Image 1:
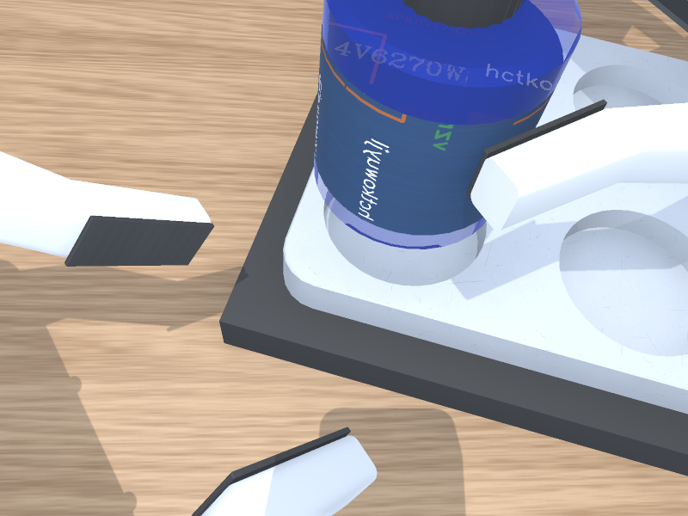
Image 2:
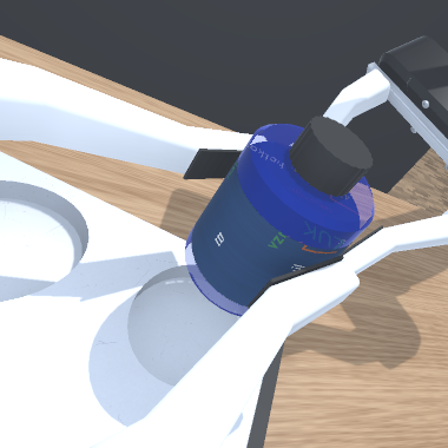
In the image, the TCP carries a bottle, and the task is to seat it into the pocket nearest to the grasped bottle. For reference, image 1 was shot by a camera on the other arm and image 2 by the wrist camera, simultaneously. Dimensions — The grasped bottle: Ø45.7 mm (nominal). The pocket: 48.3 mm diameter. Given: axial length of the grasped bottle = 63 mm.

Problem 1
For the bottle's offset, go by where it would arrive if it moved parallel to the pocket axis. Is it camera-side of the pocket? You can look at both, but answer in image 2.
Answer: No.
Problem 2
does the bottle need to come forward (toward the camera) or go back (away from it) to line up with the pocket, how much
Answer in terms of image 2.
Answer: forward, 9.8 mm
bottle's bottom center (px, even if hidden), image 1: (406, 175)
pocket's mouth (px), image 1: (405, 214)
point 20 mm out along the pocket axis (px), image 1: (418, 169)
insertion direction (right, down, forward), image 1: [-0.10, 0.52, 0.85]
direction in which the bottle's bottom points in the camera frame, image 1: [-0.10, 0.52, 0.85]
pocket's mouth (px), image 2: (199, 319)
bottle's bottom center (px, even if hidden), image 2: (245, 262)
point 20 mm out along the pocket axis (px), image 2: (222, 290)
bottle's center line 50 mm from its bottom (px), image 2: (319, 171)
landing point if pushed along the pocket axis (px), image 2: (214, 301)
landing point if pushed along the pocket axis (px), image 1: (389, 237)
